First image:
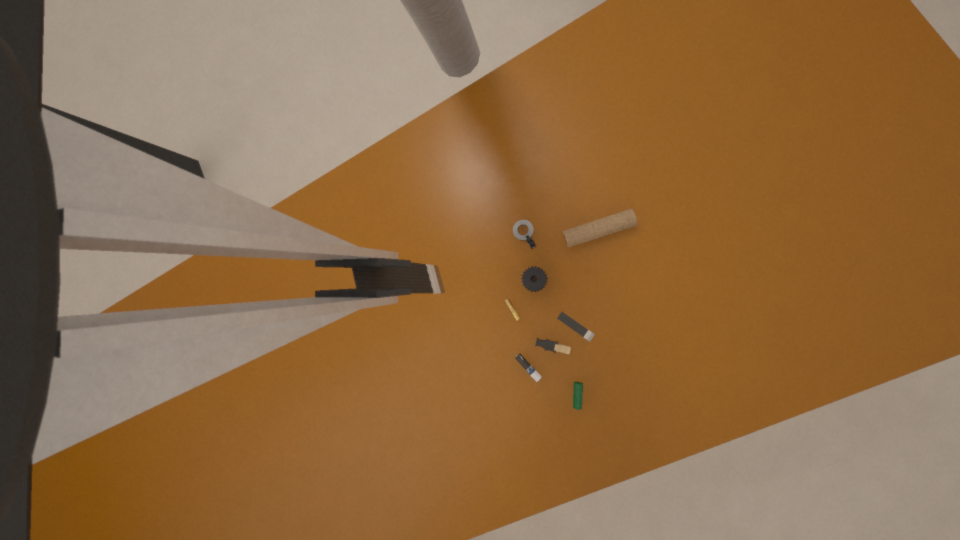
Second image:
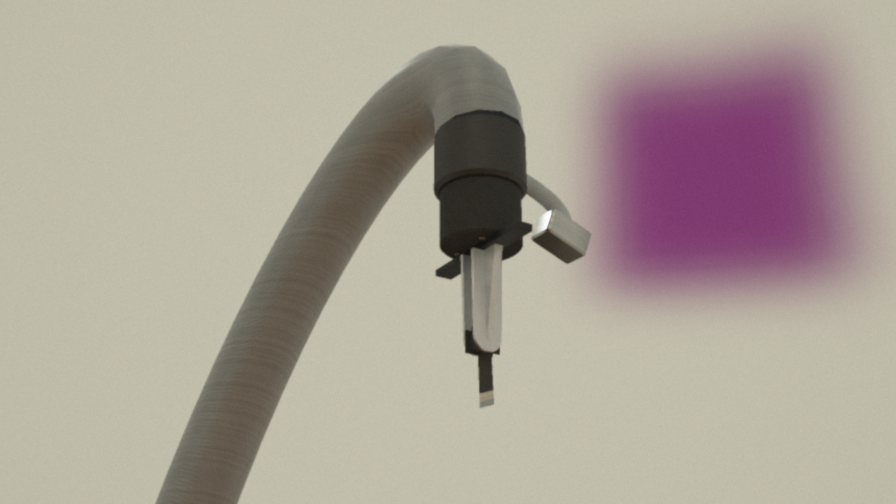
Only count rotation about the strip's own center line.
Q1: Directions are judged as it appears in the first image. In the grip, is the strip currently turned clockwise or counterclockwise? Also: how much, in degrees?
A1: counterclockwise, 18°
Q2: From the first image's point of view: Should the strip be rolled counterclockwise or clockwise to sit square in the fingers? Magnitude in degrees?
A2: clockwise, 18°
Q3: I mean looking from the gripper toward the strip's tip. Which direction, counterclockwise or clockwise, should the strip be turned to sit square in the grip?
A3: clockwise
